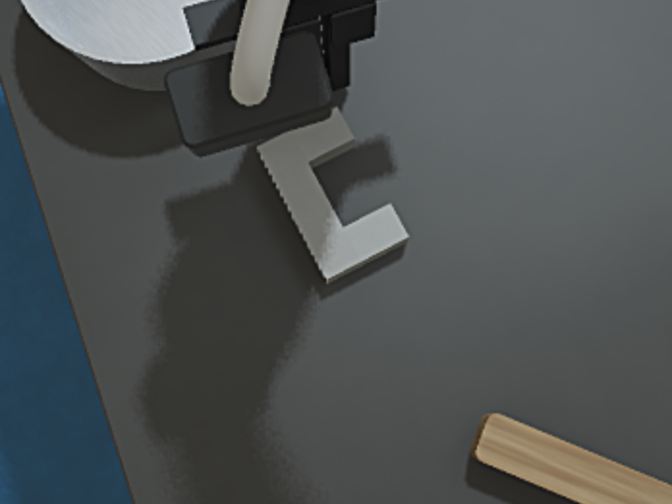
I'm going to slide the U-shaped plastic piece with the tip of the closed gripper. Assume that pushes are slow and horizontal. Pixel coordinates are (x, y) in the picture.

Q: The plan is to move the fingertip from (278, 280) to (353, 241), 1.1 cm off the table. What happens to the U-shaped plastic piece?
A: It slides, and turns counterclockwise by about 35° (seen from above).
